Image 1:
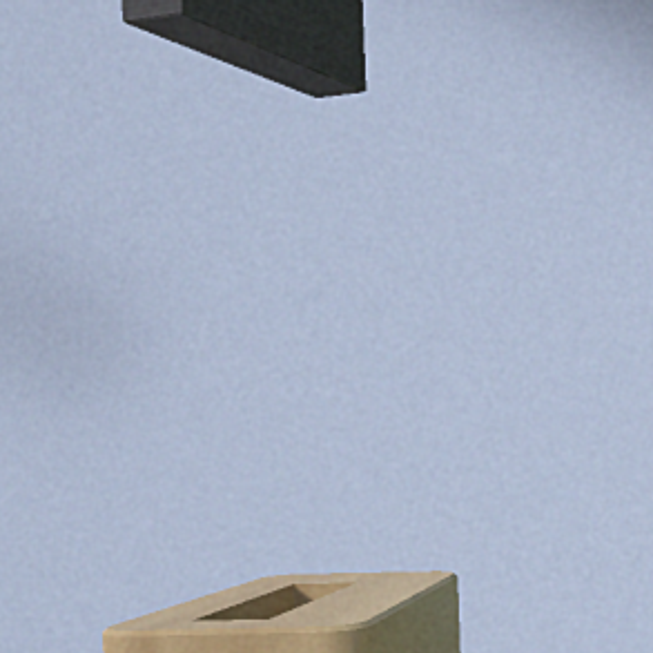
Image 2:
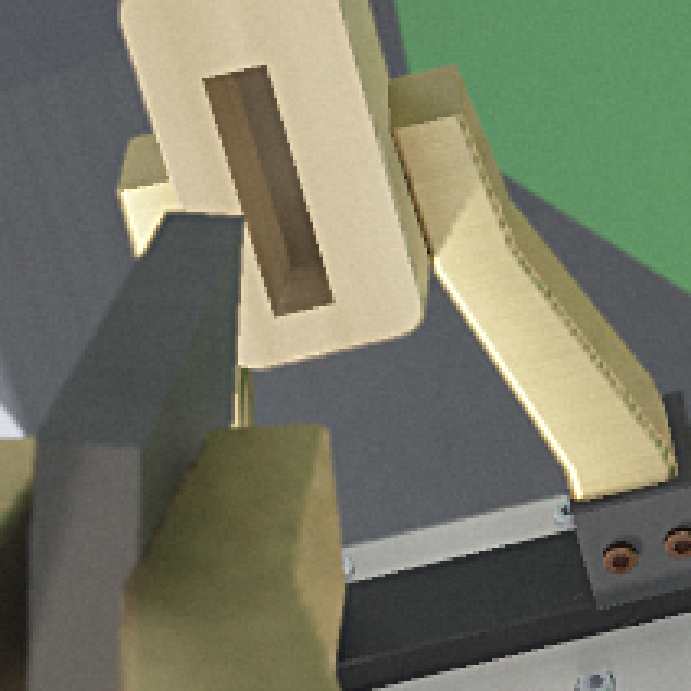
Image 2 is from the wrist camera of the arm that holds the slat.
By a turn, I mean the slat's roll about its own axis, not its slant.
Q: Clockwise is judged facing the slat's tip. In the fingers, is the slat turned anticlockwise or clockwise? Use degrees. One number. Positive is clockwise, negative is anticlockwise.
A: -9
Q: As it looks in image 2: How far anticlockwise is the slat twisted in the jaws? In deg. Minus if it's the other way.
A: -9
